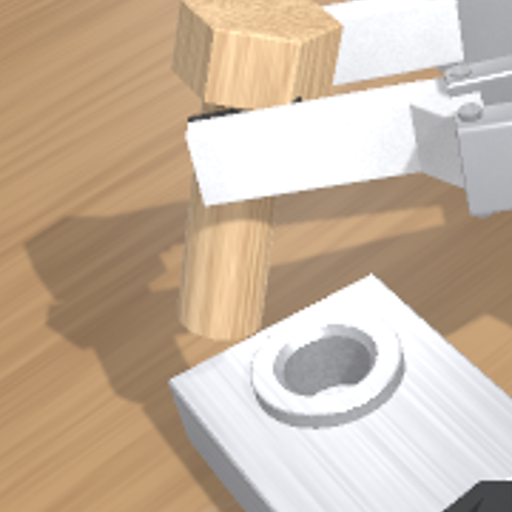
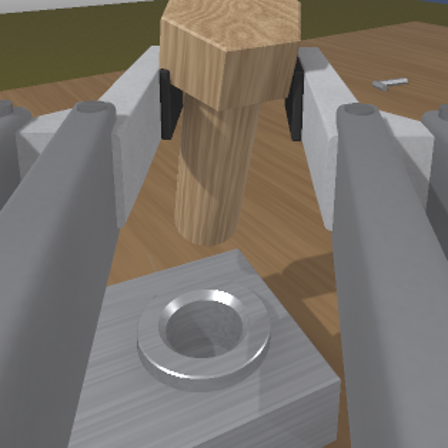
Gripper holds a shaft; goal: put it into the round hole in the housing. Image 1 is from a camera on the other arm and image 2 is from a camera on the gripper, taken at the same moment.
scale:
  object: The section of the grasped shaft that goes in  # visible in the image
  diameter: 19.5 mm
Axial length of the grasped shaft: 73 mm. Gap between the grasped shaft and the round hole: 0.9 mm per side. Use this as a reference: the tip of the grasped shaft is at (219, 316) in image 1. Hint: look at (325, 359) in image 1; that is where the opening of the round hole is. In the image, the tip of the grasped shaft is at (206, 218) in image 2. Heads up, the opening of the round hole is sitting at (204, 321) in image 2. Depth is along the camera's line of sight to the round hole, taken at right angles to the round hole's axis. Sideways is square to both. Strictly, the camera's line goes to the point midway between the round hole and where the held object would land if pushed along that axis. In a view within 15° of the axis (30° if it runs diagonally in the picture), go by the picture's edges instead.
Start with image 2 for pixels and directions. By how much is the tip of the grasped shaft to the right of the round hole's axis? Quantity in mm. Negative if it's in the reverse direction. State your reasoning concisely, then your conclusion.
Bottom at (206, 218), round hole at (204, 321)
Gap along the axis ≈ 18.8 mm
Pushed straight in, it lands at (207, 271)
Its miss has a component of 3.6 px to the right
Scale that way ≈ 3.39 px/mm
Offset = 3.6 / 3.39 = 1.1 mm
=> 1.1
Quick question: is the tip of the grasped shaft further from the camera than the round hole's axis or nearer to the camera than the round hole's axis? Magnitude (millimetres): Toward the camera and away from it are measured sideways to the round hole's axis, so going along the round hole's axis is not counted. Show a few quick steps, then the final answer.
Image 2: bottom at (206, 218), round hole at (204, 321)
Image 1: bottom at (219, 316), round hole at (325, 359)
Let g be the gap along the axis, d the offset away from image 2's camera, and s the offset to the right in image 2
s ≈ 1.1 mm
In image 2 it looks 28.1 mm out along the axis: 0.74 g + 0.67 d = 28.1
In image 1 it looks -21.0 mm across the axis (right is positive): -1.0 d + 0.02 s = -21.0
Solving: g = 18.9 mm, d = 21.0 mm
=> 21.0 mm further
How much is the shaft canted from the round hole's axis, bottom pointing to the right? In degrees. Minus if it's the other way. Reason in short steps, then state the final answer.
Bottom at (206, 218)
50 mm back along its center line: (224, 90)
If it were straight, that would be at (204, 60)
The difference has a component of 18.0 px to the right
At about 3.78 px/mm, that's 18.0 / 3.78 = 4.8 mm
Its tail end leans asin(4.8 / 50) = 6° that way, so its bottom points to the left
=> -6
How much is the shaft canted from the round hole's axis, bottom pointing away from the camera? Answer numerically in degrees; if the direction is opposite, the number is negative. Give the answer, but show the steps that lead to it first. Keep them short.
If it were straight, the shaft would be seen about 58° from end-on
It's seen about 38° from end-on
Its tail end leans 58 - 38 = 20° nearer to the camera, so its bottom points further from the camera
=> 20
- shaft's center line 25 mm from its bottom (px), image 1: (231, 219)
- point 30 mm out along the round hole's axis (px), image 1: (299, 258)
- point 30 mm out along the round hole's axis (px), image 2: (202, 225)
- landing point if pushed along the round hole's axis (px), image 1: (238, 378)
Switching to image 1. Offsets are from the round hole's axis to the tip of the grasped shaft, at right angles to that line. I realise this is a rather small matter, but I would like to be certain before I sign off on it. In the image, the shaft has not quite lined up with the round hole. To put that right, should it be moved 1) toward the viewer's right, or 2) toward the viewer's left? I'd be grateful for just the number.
1
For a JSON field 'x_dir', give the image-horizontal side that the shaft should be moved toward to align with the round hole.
right
